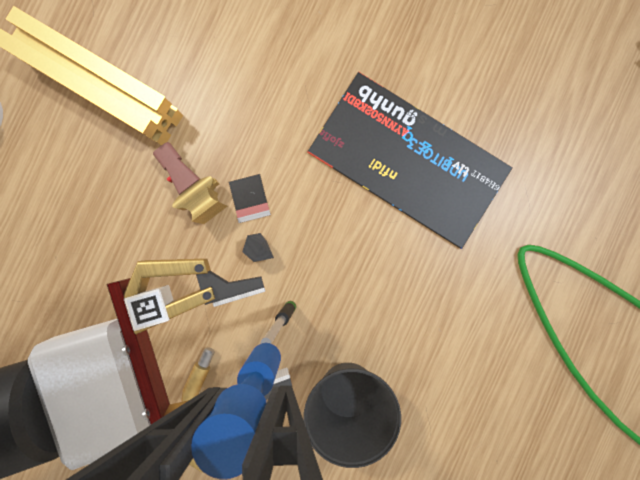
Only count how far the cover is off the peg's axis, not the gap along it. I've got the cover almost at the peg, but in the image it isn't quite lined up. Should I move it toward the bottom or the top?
bottom
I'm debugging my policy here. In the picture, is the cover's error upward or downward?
Upward
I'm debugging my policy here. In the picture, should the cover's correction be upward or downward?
Downward
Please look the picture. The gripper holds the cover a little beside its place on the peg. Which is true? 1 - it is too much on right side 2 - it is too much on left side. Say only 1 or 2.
1
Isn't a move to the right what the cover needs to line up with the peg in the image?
No
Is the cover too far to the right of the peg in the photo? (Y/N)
Y
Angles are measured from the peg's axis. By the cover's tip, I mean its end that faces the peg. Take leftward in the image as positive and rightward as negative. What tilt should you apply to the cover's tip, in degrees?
-2°
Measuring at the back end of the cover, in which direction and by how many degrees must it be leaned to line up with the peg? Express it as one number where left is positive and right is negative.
+2°
